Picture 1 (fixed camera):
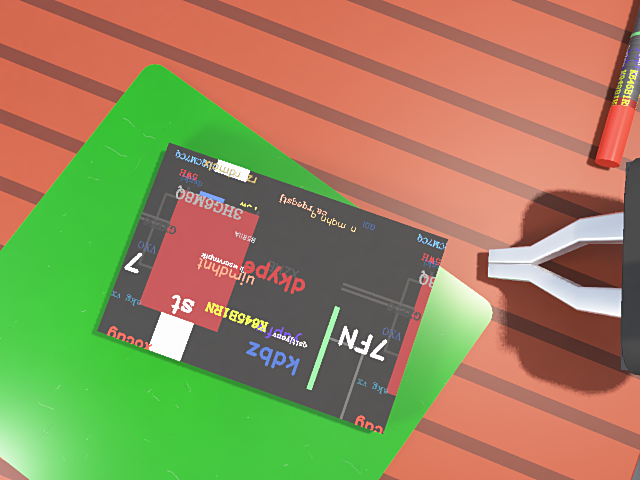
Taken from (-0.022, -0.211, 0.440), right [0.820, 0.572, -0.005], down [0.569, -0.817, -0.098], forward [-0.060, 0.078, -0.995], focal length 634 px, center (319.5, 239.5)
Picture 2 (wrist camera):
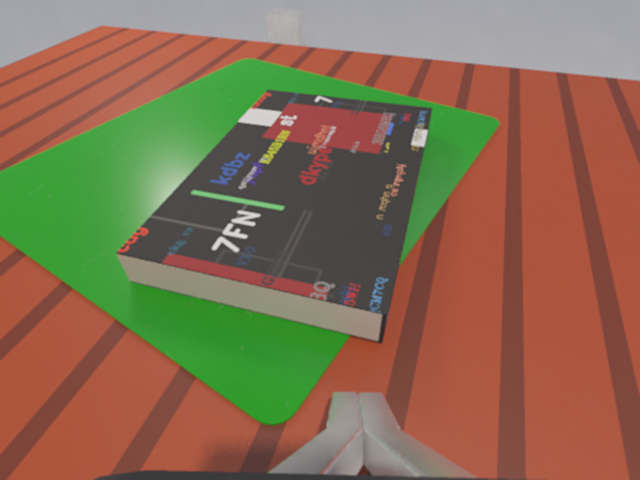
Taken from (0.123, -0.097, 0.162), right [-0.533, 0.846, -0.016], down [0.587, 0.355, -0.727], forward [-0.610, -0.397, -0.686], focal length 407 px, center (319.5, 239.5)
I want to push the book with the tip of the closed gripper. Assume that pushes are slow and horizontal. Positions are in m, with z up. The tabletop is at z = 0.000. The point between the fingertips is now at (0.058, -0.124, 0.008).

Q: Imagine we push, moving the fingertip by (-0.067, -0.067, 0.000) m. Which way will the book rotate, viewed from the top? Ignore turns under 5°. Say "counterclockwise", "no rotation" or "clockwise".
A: no rotation

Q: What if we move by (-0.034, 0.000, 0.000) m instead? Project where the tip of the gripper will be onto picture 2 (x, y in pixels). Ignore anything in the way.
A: (394, 343)

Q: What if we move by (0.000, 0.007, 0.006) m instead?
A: (376, 412)

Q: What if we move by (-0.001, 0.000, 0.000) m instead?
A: (359, 405)
